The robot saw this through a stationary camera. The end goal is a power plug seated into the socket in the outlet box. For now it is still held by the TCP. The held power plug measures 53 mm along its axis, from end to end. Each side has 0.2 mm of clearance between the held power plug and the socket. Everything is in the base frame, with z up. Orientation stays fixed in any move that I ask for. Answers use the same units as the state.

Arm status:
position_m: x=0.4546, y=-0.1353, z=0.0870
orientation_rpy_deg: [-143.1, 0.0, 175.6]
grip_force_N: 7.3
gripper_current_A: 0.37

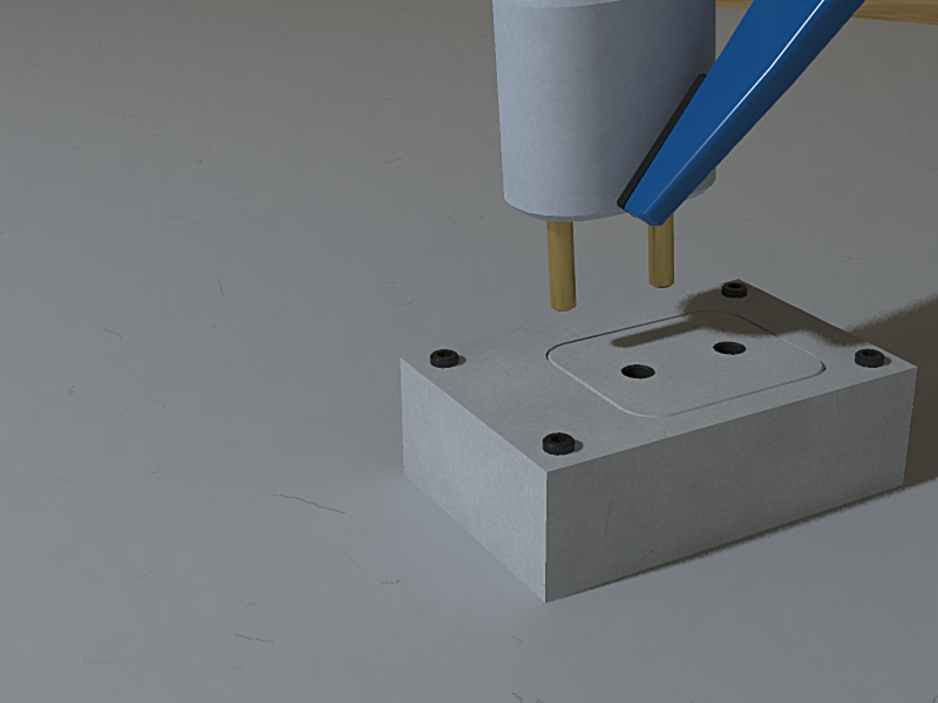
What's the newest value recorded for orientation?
[-143.1, 0.0, 175.6]
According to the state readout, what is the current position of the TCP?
x=0.4546, y=-0.1353, z=0.0870
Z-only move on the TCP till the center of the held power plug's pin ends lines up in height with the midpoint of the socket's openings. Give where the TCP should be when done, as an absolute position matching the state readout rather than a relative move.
x=0.4546, y=-0.1353, z=0.0775
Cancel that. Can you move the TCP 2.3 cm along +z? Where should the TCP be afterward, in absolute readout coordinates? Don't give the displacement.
x=0.4546, y=-0.1353, z=0.1100
